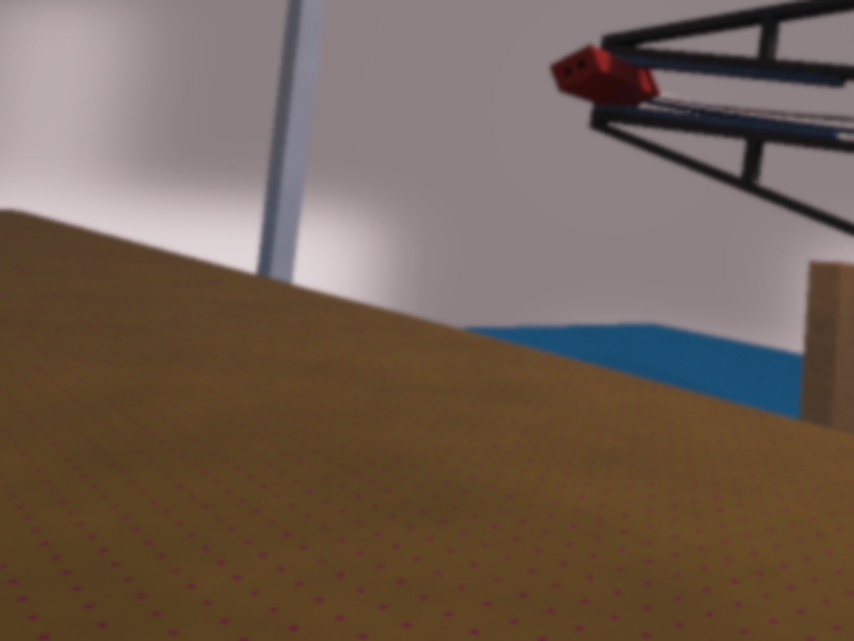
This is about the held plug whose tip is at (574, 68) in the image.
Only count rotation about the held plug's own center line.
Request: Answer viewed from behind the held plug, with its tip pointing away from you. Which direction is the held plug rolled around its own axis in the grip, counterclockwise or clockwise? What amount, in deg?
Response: 32° clockwise
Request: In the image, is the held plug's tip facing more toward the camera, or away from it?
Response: Toward
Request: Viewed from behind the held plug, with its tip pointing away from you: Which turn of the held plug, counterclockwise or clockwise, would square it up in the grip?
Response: Counterclockwise
